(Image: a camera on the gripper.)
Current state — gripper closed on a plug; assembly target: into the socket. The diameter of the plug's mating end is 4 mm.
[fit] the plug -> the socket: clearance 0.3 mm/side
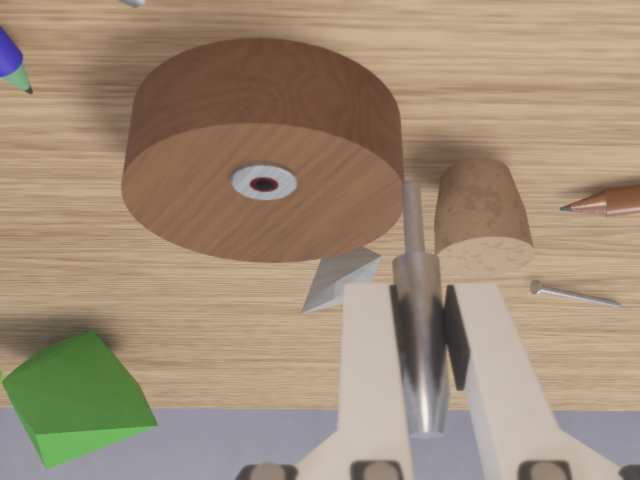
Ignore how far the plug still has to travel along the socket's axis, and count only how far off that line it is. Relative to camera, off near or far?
Near
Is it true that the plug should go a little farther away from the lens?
Yes
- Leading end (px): (410, 184)
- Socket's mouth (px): (264, 184)
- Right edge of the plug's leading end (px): (417, 184)
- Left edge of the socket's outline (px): (254, 184)
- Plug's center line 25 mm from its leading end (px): (417, 294)
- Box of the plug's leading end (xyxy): [404, 180, 417, 187]
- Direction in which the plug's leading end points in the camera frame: [0.00, -0.90, 0.44]
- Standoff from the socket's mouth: 11.5 mm
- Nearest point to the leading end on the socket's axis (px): (262, 226)
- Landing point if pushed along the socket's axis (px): (407, 139)
